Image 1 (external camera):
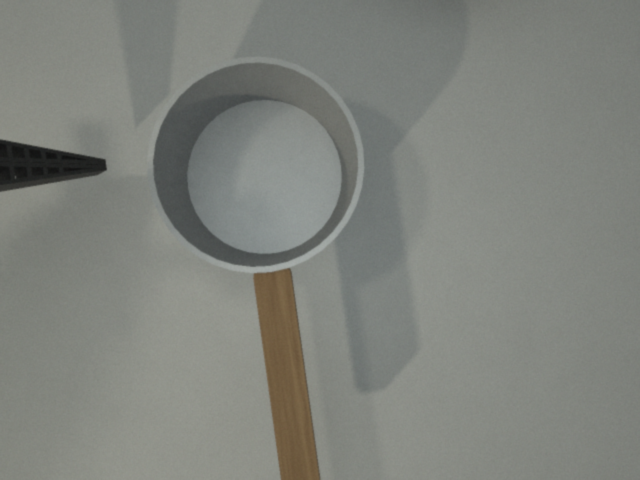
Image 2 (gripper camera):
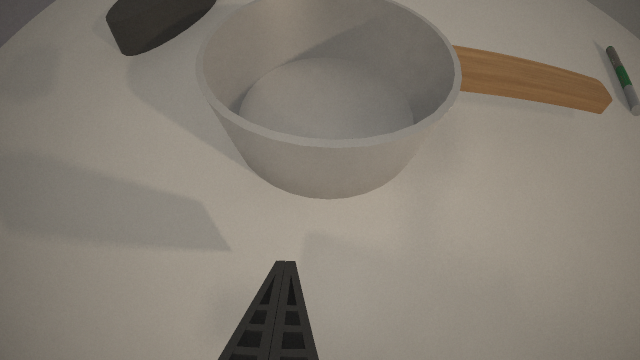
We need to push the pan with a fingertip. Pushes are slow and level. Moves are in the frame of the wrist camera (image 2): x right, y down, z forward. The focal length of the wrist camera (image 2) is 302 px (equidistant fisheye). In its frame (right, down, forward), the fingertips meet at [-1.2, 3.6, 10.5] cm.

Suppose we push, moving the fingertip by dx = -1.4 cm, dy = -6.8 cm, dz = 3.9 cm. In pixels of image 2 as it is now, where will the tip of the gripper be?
[267, 114]

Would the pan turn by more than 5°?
Yes
